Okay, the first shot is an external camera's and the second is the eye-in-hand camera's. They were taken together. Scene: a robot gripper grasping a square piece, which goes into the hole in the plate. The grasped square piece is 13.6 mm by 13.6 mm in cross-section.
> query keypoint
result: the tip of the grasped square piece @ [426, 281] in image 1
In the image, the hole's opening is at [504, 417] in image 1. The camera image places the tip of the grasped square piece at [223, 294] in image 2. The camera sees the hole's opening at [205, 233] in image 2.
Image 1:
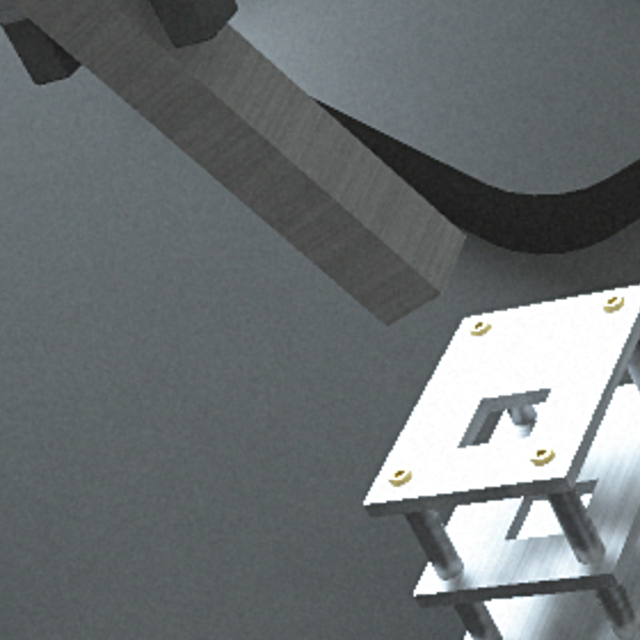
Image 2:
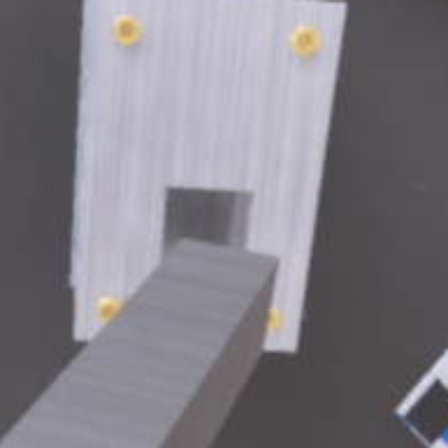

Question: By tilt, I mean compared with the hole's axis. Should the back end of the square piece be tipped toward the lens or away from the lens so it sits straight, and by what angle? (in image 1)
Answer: Toward the lens, 5°
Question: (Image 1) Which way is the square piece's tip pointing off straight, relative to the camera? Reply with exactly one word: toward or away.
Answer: toward
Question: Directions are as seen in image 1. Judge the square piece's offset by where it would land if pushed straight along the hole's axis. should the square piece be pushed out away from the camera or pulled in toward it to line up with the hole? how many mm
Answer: pushed out away from the camera, 1.8 mm
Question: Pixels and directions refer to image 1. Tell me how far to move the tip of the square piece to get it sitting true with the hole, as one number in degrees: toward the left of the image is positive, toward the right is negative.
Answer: 21°
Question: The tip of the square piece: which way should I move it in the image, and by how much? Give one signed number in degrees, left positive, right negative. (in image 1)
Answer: 21°
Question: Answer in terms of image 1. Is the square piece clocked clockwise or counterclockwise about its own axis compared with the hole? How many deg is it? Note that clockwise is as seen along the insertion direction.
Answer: clockwise, 2°
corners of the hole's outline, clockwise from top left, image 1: [481, 398], [553, 386], [529, 437], [455, 449]
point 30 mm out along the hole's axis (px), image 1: [431, 272]
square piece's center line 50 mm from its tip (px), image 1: [194, 77]
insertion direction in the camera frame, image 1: [0.42, 0.79, 0.44]
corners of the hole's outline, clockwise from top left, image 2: [166, 186], [253, 191], [243, 278], [159, 274]
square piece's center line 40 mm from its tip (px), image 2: [133, 422]
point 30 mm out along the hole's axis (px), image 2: [227, 278]
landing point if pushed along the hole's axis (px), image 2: [203, 247]
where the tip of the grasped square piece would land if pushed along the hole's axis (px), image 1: [499, 426]
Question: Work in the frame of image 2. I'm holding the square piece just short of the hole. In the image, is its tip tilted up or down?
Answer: Up
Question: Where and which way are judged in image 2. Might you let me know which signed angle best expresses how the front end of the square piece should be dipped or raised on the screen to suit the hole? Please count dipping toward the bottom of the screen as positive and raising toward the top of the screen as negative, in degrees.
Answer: +6°
